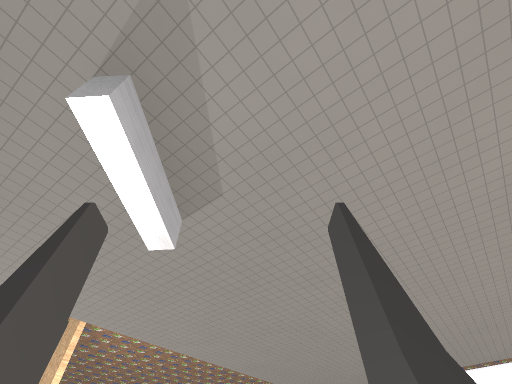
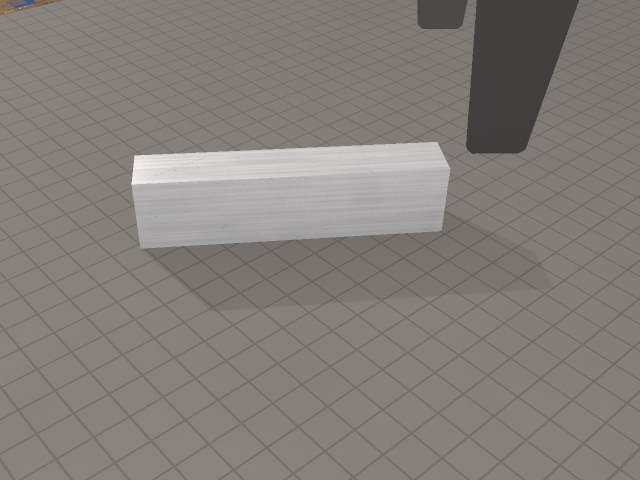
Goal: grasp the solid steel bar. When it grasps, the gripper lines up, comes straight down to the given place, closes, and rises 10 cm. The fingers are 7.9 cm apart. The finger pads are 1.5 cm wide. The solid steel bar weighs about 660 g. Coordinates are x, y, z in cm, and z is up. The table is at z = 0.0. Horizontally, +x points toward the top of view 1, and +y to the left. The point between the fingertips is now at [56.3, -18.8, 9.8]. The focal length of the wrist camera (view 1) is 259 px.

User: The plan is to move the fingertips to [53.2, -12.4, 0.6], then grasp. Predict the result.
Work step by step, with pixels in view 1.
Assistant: Open fingertips: [80, 149] and [197, 150]
Their height above the table: 0.6 cm
Way in: clear.
The fingers overlap it by 2.5 cm from their tips.
Width at the pads: 2.1 cm
Once gripped, the pads press on it head-on.
Weight: about 660 g
Center of mass: [140, 177], 1.6 cm horizontally from the middle of where it's gripped
The pads can hold that.
Answer: It's held firmly, and lifts cleanly.
